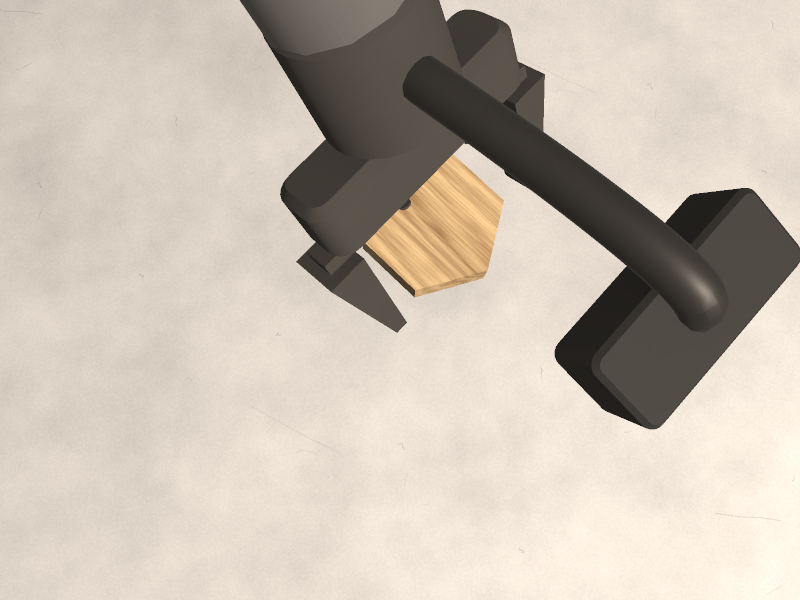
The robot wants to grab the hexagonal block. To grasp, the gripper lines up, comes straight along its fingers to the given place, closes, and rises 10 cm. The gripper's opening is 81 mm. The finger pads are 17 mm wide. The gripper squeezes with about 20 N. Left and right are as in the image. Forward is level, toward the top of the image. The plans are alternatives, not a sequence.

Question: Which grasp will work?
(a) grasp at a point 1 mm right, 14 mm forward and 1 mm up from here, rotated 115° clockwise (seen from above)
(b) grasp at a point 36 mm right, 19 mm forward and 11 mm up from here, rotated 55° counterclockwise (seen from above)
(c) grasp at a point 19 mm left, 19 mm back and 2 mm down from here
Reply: (a)

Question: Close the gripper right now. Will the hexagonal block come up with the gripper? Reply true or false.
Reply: true

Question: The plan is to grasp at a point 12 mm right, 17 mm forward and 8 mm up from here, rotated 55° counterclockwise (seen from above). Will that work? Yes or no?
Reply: No

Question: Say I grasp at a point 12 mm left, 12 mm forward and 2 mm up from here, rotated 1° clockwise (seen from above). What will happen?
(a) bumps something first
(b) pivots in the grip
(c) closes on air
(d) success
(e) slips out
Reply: d

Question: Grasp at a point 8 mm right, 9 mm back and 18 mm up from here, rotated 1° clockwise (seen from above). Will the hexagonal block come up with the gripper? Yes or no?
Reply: No

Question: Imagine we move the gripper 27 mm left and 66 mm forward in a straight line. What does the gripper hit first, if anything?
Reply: The hexagonal block

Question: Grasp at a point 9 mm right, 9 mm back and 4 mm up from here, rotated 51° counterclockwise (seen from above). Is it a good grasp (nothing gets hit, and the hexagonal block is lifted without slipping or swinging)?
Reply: No
